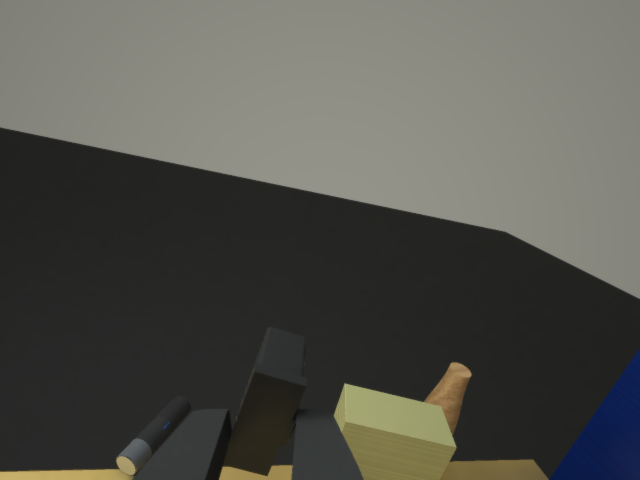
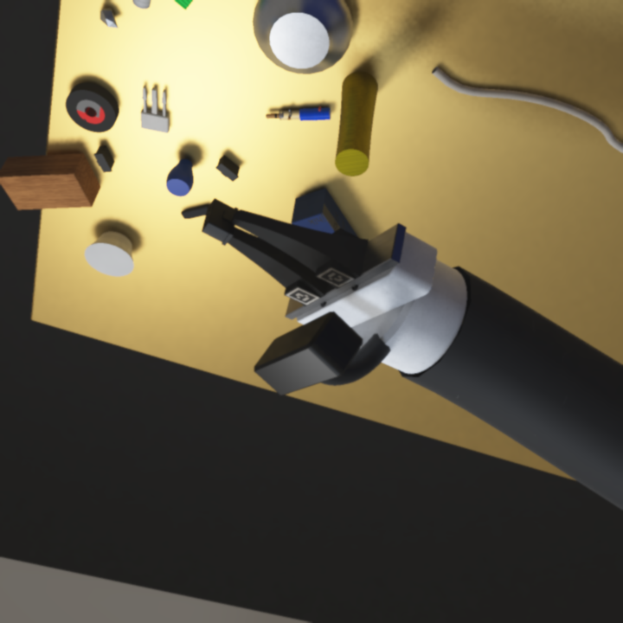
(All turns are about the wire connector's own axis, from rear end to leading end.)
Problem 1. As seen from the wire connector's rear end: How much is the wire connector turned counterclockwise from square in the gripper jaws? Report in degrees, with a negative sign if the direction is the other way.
-20.0
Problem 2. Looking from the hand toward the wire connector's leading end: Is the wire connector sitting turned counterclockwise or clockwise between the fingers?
Clockwise
